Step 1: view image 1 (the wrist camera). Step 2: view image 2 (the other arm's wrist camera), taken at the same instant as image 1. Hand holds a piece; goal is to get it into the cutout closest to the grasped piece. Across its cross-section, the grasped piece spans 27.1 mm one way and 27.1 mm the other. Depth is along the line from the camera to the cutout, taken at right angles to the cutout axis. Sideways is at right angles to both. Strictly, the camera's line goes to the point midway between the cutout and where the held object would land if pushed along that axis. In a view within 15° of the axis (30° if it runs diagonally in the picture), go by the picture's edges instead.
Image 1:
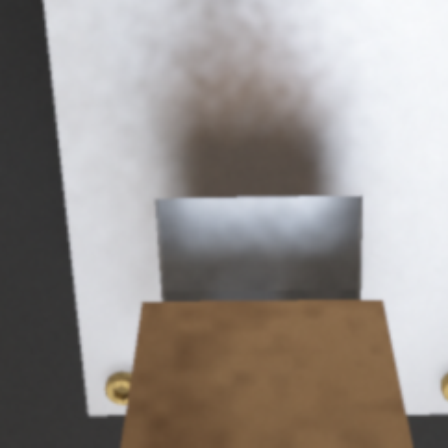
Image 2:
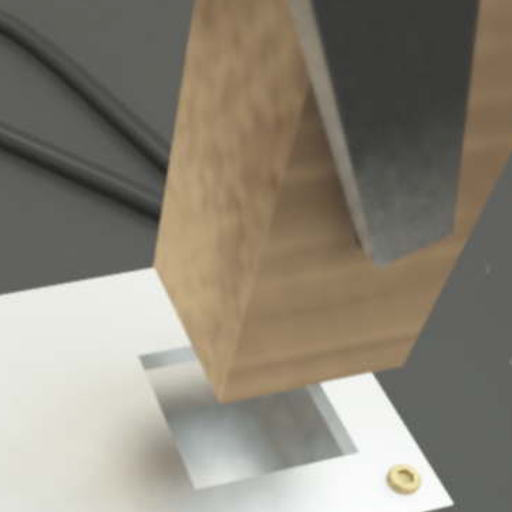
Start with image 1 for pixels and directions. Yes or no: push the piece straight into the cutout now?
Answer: Yes. It's lined up and straight, so slide it straight in.

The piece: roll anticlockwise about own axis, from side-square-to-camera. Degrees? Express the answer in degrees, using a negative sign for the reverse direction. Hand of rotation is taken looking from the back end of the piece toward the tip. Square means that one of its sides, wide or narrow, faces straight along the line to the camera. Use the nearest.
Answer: 0

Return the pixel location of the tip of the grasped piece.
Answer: [264, 395]

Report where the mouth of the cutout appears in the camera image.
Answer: [260, 283]

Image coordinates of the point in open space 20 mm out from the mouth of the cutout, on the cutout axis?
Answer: [263, 389]

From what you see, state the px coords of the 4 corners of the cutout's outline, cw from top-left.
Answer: [154, 198], [363, 195], [360, 362], [166, 364]

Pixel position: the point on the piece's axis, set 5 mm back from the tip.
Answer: [265, 427]

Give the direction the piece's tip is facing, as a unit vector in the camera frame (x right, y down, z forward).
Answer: [0.04, -0.37, 0.93]

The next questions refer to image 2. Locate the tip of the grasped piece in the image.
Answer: [272, 314]

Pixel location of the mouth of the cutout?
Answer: [244, 402]

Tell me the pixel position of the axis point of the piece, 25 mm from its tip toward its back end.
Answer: [315, 175]

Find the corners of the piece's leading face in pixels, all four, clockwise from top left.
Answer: [153, 266], [317, 236], [402, 366], [219, 404]

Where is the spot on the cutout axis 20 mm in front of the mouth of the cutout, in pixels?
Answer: [271, 318]

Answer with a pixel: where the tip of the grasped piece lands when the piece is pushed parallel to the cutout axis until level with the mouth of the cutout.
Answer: [244, 401]

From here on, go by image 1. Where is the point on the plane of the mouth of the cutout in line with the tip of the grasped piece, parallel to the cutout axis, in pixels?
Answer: [261, 283]
